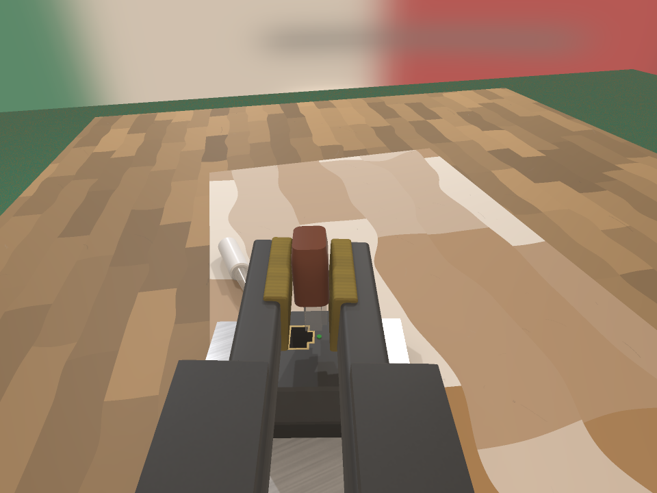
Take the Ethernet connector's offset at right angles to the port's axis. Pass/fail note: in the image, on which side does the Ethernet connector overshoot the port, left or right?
Right
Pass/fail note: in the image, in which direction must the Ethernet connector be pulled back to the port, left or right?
Left
